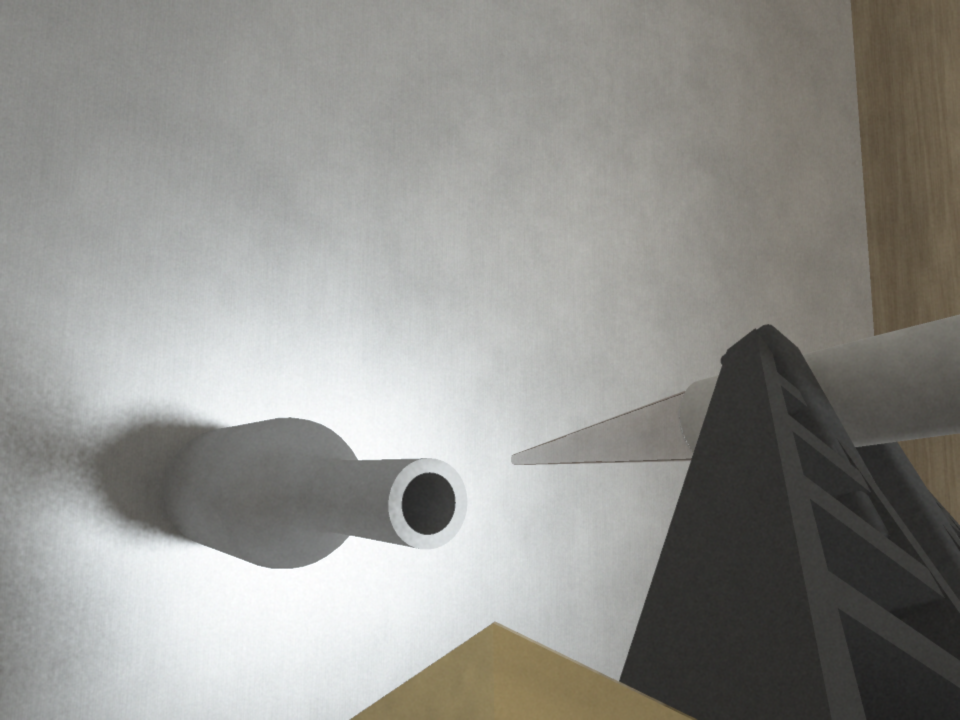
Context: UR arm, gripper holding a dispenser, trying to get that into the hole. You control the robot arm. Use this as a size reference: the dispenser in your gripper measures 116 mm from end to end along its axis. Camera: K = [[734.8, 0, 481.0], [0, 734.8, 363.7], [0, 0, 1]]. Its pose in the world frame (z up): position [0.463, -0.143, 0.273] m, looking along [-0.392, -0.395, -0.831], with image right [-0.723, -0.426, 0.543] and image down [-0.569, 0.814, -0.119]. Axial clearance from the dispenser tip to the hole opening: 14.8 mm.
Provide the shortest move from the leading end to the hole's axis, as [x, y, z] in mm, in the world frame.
[3.9, 11.7, 0.0]
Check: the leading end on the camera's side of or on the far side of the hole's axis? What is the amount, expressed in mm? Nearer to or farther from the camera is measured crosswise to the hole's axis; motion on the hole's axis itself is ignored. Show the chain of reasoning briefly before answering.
Leading end at (515, 459), hole at (429, 503)
Gap along the axis ≈ 14.8 mm
Pushed straight in, it lands at (471, 460)
Its miss has a component of 40.6 px away from the camera
Scale that way ≈ 4.48 px/mm
Offset = 40.6 / 4.48 = 9.1 mm
Answer: far side, 9.1 mm
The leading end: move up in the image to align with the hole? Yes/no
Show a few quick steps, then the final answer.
Leading end at (515, 459), hole at (429, 503)
Gap along the axis ≈ 14.8 mm
Pushed straight in, it lands at (471, 460)
Its miss has a component of 44.2 px up in the image
Scale that way ≈ 5.27 px/mm
Offset = 44.2 / 5.27 = 8.4 mm
Answer: no
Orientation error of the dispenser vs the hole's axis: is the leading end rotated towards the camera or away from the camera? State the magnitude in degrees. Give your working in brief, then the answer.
Leading end at (515, 459)
50 mm back along its center line: (752, 414)
If it were straight, that would be at (751, 455)
The difference has a component of 4.5 px away from the camera
At about 5.19 px/mm, that's 4.5 / 5.19 = 0.9 mm
Its back end leans asin(0.9 / 50) = 1° that way, so its leading end points towards the camera
Answer: towards, 1 degree
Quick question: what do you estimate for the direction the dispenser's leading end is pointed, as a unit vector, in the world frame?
[-0.03, 0.10, -0.99]
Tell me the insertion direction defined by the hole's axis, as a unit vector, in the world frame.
[0.00, 0.00, -1.00]
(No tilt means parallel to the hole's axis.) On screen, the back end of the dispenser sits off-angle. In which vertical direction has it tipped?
Up
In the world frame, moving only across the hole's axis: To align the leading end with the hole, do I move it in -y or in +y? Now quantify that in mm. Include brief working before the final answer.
Move down in the image ≈ 8.4 mm, along [-0.48, 0.88, 0.00]
Move away from the camera ≈ -9.1 mm, along [-0.88, -0.48, 0.00]
y: 8.4 × 0.88 + -9.1 × -0.48 = 11.8 mm
Answer: +y, 11.8 mm
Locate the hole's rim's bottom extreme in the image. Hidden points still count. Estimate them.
(428, 535)
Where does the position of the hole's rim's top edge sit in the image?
(430, 472)
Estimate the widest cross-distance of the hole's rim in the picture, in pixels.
63 px
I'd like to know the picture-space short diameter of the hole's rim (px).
54 px
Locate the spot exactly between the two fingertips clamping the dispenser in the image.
(805, 392)
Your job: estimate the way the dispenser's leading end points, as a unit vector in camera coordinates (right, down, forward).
[-0.56, 0.22, 0.80]
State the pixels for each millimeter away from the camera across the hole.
4.7
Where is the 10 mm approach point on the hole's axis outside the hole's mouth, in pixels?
(456, 505)
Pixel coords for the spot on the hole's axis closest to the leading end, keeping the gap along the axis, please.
(471, 506)
